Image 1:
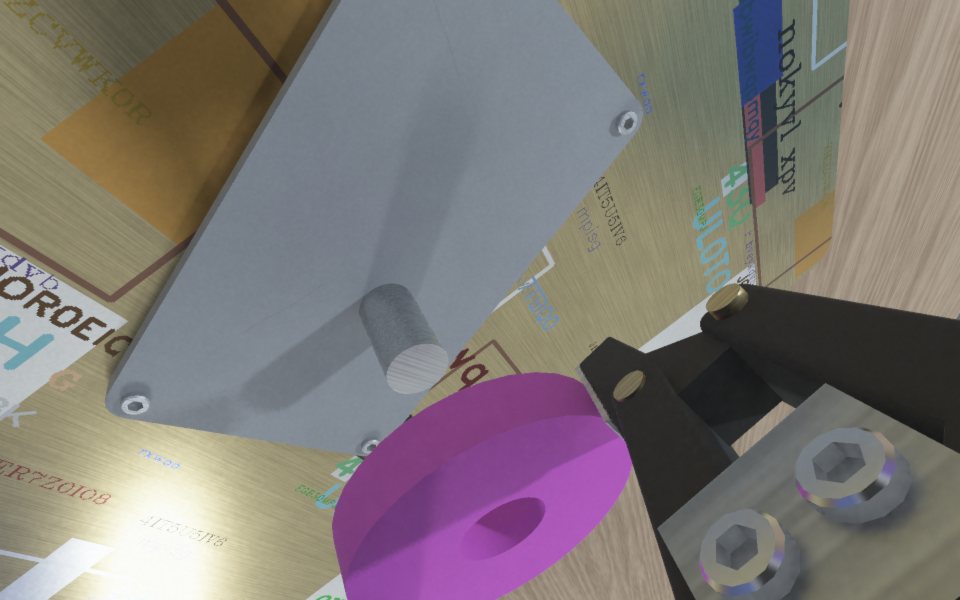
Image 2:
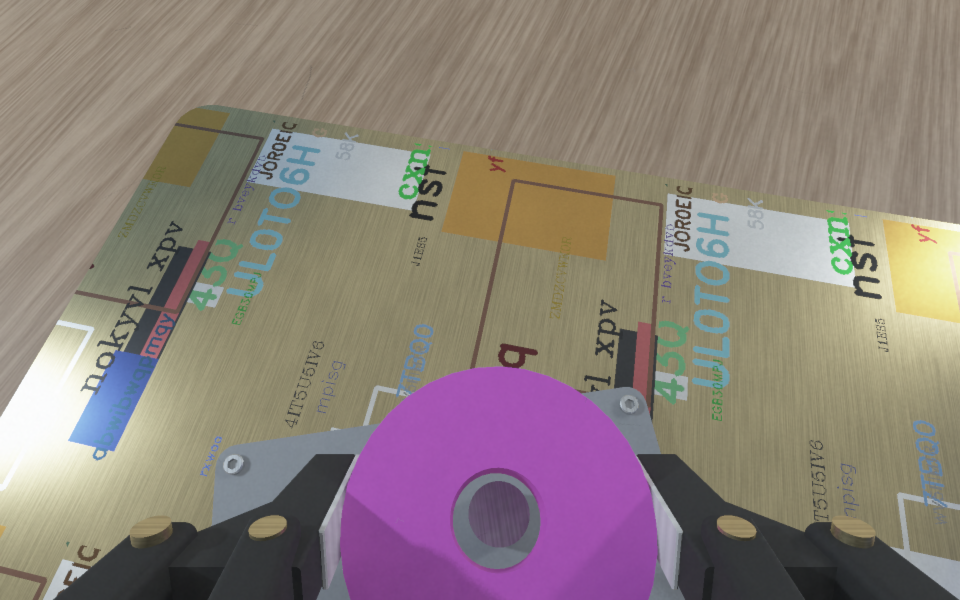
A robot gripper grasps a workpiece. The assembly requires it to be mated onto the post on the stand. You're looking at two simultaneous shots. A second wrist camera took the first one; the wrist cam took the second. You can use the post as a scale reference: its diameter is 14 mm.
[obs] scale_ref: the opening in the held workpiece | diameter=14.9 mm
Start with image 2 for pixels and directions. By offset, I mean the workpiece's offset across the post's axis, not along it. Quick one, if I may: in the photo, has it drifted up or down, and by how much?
Down, 1.7 mm

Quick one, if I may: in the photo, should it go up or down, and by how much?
Up, 1.7 mm

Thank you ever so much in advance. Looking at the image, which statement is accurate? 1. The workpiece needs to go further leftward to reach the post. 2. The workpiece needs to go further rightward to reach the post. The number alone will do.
2

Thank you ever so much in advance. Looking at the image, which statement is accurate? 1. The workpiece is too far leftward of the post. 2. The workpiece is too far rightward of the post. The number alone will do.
1
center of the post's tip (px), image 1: (418, 369)
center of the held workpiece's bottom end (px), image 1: (479, 481)
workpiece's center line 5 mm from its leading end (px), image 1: (492, 507)
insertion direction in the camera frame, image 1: [-0.42, -0.55, 0.72]
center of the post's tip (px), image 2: (499, 513)
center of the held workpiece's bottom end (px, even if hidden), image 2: (496, 519)
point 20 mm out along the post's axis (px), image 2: (502, 510)
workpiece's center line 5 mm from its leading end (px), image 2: (497, 518)
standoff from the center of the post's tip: 31.3 mm
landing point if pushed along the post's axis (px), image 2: (492, 521)
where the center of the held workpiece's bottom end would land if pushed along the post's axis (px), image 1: (417, 361)
